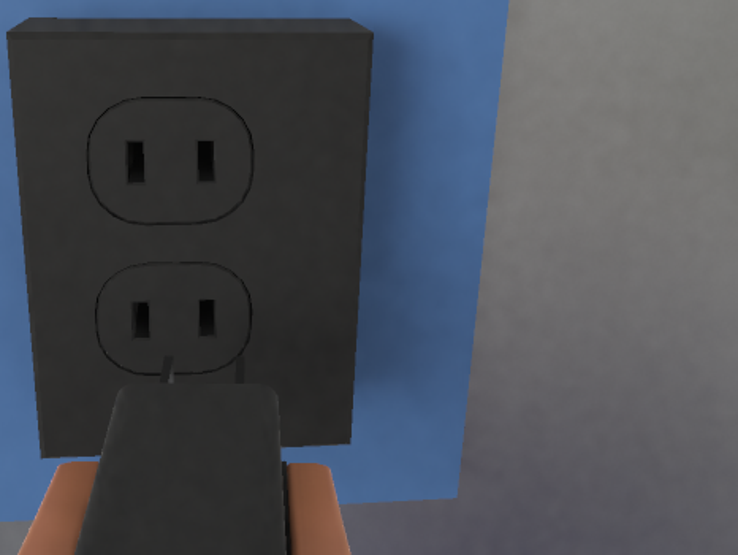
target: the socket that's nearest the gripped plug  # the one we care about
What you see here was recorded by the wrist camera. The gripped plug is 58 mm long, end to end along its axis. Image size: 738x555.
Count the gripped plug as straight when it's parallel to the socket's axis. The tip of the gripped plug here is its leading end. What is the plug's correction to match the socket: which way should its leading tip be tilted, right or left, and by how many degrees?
Left, 5 degrees
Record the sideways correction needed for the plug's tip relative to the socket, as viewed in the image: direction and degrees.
Left, 5°
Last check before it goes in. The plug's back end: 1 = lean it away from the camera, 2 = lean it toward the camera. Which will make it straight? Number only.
2
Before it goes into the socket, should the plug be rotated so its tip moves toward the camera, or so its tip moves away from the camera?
It should be rotated so its tip moves away from the camera.
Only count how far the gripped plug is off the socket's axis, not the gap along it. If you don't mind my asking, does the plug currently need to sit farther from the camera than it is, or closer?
closer
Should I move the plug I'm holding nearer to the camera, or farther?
I should move it nearer.
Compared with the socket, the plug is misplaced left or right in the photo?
Right
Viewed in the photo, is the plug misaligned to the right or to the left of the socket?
Right
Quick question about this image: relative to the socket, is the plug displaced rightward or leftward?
It's displaced rightward.
